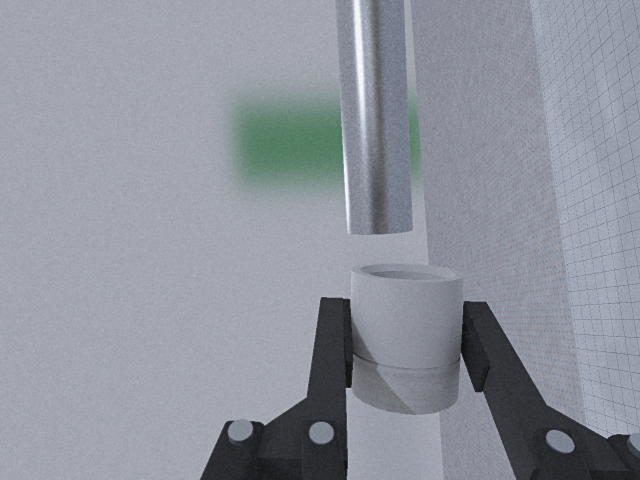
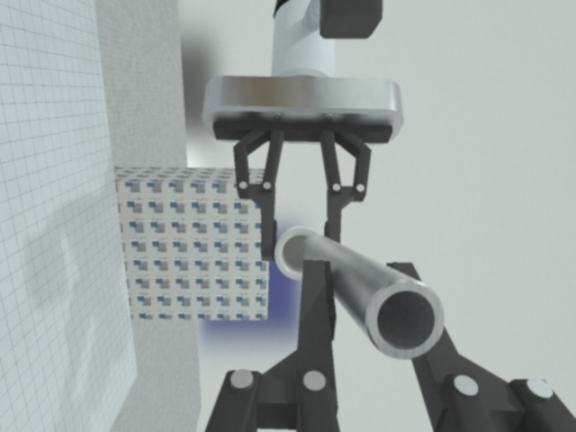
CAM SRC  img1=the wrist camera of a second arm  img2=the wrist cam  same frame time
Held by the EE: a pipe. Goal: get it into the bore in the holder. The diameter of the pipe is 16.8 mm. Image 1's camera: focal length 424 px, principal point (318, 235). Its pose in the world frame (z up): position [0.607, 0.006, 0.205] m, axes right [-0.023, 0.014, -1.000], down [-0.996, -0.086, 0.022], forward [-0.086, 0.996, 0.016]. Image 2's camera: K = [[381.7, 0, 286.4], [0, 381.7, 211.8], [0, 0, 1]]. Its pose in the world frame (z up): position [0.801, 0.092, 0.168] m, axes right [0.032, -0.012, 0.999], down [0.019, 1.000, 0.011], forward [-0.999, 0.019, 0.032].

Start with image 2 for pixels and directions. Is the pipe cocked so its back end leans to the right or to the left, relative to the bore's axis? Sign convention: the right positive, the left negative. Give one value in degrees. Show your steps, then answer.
Leading end at (316, 250)
50 mm back along its center line: (334, 264)
If it were straight, that would be at (324, 264)
The difference has a component of 10.0 px to the right
At about 2.47 px/mm, that's 10.0 / 2.47 = 4.0 mm
Its back end leans asin(4.0 / 50) = 5° that way, so its leading end points to the left
=> 5
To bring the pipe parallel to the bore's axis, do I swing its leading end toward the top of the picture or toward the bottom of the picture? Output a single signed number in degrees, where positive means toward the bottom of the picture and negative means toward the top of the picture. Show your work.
Leading end at (316, 250)
50 mm back along its center line: (334, 264)
If it were straight, that would be at (324, 264)
The difference has a component of 0.3 px toward the top of the picture
At about 2.46 px/mm, that's 0.3 / 2.46 = 0.1 mm
Its back end leans asin(0.1 / 50) = 0° that way
=> 0
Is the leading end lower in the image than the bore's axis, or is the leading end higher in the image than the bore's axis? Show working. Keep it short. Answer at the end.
Leading end at (316, 250), bore at (301, 254)
Gap along the axis ≈ 10.9 mm
Pushed straight in, it lands at (315, 247)
Its miss has a component of 6.5 px toward the top of the picture
Scale that way ≈ 1.77 px/mm
Offset = 6.5 / 1.77 = 3.7 mm
=> Higher
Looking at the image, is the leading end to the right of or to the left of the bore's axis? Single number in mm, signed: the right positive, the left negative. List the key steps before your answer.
Leading end at (316, 250), bore at (301, 254)
Gap along the axis ≈ 10.9 mm
Pushed straight in, it lands at (315, 247)
Its miss has a component of 14.5 px to the right
Scale that way ≈ 1.77 px/mm
Offset = 14.5 / 1.77 = 8.2 mm
=> 8.2
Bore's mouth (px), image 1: (406, 271)
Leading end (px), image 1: (379, 231)
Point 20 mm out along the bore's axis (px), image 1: (409, 196)
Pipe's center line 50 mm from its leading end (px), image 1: (370, 31)
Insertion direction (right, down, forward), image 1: [-0.02, 1.00, 0.09]
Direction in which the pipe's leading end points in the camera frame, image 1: [0.06, 0.99, 0.09]
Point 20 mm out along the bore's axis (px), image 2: (301, 259)
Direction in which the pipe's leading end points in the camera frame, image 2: [-0.07, -0.02, 1.00]
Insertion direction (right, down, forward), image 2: [0.01, -0.02, 1.00]
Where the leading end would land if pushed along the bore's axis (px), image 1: (378, 272)
